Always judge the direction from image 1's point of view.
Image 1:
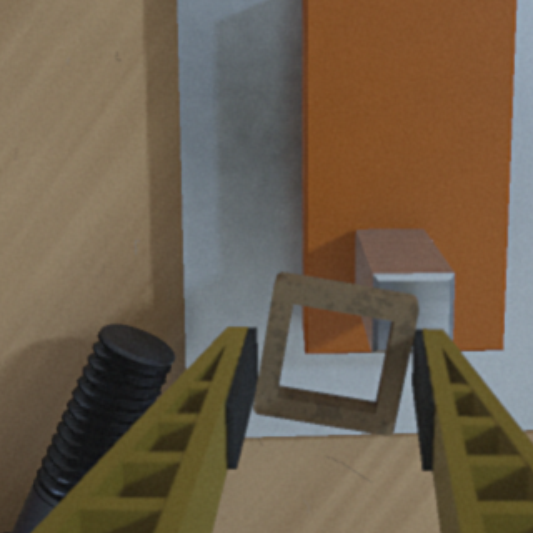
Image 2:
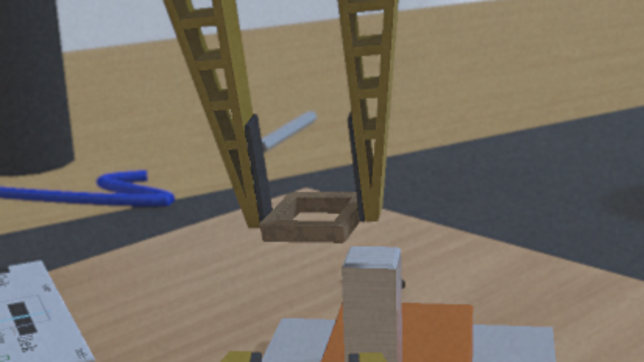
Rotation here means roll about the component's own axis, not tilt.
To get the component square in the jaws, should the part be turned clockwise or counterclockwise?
Counterclockwise

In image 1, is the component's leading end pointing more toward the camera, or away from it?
Away

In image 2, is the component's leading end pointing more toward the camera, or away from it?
Away
